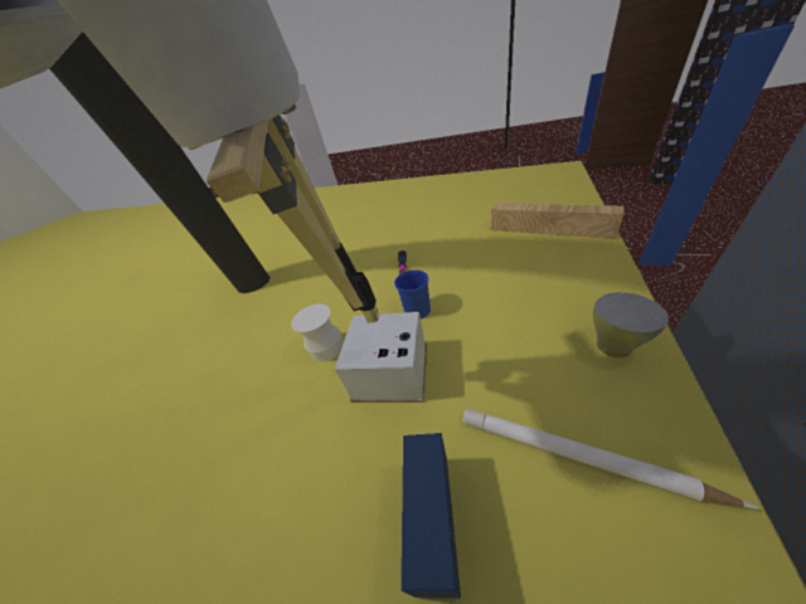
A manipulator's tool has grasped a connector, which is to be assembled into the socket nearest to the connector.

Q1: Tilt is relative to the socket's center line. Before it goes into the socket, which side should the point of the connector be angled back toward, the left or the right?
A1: It should be angled back toward the left.
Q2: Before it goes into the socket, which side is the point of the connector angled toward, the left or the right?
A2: It's angled toward the right.
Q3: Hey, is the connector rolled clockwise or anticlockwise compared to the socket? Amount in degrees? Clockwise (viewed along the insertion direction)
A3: Unclear from this view: somewhere between 4° clockwise and 31° anticlockwise. I'd look again from closer, or from another side.
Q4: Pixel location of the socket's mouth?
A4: (383, 353)
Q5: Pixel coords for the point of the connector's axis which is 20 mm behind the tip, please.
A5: (363, 295)
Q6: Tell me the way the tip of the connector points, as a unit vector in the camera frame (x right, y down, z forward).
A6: [0.23, 0.73, 0.64]
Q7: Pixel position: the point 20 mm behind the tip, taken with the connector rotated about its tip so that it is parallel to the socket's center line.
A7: (365, 294)
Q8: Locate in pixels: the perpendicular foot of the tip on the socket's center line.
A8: (371, 319)
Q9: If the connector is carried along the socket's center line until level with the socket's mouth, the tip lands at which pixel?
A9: (385, 352)
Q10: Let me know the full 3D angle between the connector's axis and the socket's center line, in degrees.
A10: 3°
